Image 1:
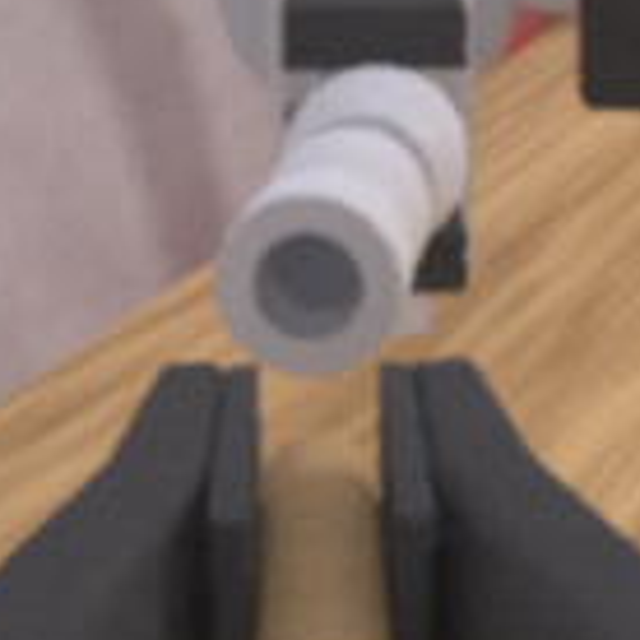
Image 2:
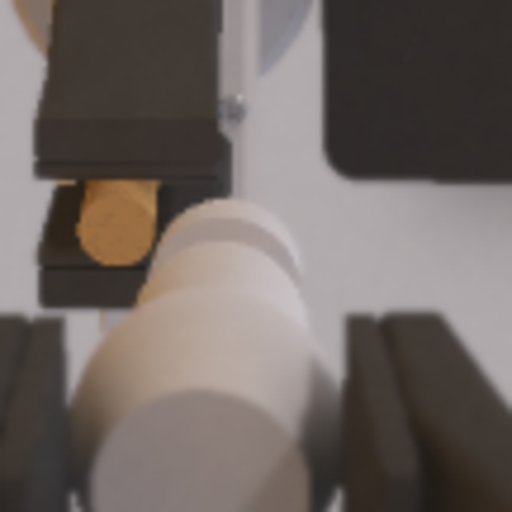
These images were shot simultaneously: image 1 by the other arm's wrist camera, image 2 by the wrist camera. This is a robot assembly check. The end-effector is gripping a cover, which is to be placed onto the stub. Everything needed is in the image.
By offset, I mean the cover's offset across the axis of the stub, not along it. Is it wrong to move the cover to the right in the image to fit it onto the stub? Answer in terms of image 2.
Yes
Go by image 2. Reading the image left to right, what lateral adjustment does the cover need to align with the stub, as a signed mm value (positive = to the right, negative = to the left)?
-11.5 mm
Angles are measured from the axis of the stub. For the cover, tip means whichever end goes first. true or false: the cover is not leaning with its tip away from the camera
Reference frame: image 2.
false
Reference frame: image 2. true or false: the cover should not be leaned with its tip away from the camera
true
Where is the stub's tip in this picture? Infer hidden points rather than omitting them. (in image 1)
(319, 483)
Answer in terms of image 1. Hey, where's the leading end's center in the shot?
(307, 287)
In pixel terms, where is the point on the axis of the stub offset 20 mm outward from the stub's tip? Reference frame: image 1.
(317, 390)
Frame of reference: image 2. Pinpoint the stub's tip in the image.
(116, 230)
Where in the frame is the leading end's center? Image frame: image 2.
(226, 271)
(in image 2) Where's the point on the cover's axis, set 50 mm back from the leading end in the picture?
(210, 408)
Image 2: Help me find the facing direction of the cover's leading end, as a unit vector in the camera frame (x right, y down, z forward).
[0.03, -0.08, 1.00]
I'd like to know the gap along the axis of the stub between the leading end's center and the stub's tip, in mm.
11.3 mm
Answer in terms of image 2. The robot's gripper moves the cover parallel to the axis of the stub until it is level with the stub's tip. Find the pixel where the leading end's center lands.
(225, 236)
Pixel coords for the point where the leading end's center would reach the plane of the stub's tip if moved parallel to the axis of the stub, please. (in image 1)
(307, 332)
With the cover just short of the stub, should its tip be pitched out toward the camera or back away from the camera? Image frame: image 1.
Back away from the camera
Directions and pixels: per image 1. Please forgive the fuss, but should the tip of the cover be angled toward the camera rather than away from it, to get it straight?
No
